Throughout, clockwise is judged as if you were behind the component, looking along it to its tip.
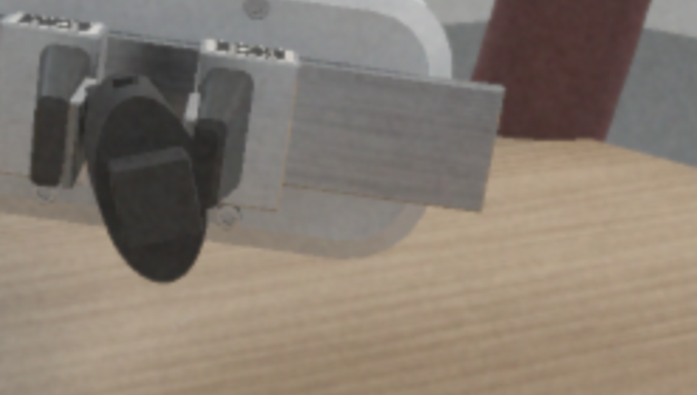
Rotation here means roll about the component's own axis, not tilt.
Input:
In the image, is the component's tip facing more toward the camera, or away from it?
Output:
Toward
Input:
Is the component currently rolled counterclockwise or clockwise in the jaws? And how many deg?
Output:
Clockwise, 18°
